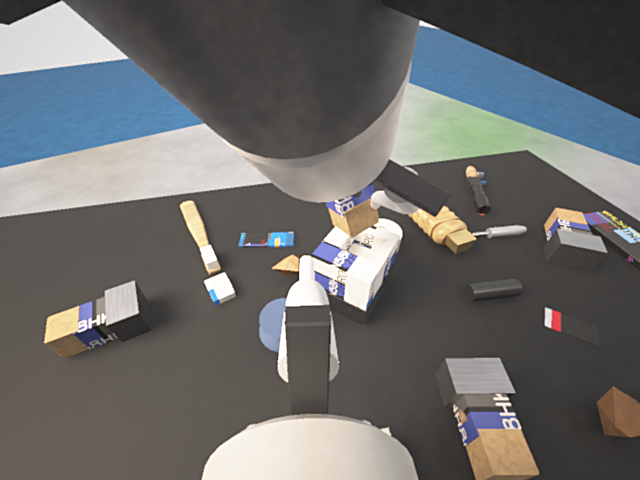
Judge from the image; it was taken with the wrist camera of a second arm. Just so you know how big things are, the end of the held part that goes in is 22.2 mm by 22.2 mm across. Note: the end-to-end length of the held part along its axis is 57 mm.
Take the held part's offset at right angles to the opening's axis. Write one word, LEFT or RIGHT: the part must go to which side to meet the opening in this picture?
RIGHT
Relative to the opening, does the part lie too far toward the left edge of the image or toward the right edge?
It lies too far toward the left edge.
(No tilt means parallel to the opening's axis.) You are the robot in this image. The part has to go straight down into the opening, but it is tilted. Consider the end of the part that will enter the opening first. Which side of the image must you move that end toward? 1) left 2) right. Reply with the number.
1
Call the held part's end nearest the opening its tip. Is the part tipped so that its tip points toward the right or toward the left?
Its tip points toward the right.
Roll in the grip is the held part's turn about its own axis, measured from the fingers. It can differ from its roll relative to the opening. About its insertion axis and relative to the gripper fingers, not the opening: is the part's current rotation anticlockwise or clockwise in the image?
clockwise
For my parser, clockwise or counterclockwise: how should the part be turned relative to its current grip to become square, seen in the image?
counterclockwise
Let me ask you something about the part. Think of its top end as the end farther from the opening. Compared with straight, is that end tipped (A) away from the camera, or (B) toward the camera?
A
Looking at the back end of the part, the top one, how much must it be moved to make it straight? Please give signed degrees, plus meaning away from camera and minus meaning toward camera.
-5°
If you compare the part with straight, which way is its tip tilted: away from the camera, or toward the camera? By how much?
Toward the camera, 5 degrees
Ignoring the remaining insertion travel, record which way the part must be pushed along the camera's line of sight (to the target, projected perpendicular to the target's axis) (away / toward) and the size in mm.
Away, 8 mm
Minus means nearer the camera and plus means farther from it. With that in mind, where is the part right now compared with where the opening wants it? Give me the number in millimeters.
-8 mm
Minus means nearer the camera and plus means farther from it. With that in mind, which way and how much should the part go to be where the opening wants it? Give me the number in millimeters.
+8 mm
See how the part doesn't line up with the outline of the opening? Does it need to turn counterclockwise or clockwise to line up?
counterclockwise
